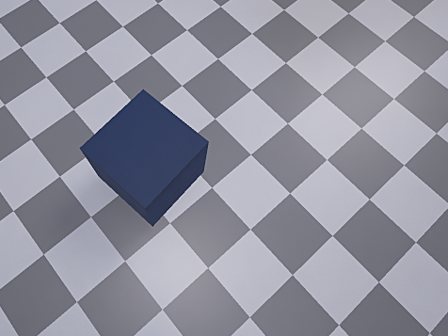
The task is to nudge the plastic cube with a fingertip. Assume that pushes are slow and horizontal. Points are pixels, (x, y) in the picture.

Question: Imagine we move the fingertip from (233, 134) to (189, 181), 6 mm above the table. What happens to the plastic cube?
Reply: It slides, and turns clockwise by about 35° (seen from above).
